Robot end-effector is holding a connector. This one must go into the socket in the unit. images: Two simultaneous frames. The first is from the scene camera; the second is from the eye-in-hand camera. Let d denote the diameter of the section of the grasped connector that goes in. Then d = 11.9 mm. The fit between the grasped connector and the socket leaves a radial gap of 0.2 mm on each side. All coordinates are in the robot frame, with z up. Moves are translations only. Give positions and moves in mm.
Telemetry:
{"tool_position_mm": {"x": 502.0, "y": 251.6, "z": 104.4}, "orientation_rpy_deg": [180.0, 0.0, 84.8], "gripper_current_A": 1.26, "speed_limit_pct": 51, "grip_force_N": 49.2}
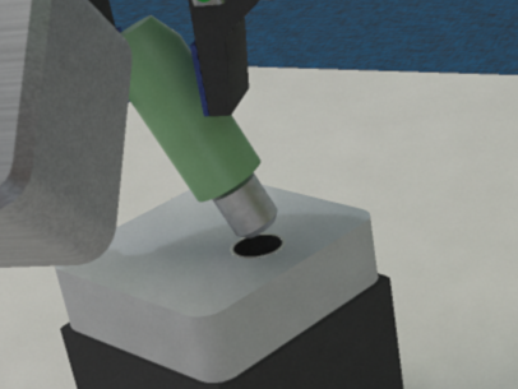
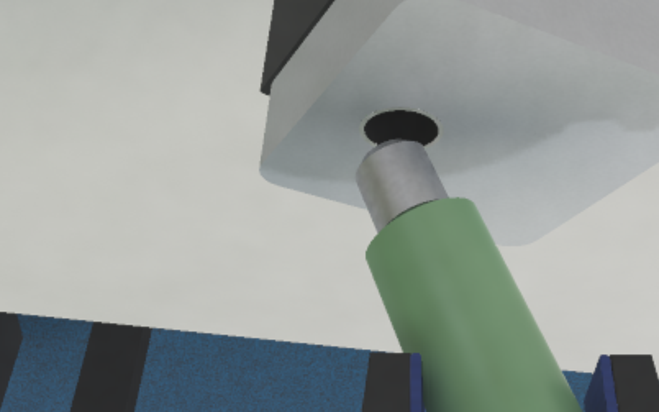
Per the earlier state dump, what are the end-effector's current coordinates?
{"x": 502.0, "y": 251.6, "z": 104.4}
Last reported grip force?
49.2 N
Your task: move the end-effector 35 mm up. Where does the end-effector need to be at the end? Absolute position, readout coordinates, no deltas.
{"x": 502.0, "y": 251.6, "z": 139.4}
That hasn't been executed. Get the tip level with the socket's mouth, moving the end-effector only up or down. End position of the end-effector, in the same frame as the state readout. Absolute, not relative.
{"x": 502.0, "y": 251.6, "z": 98.5}
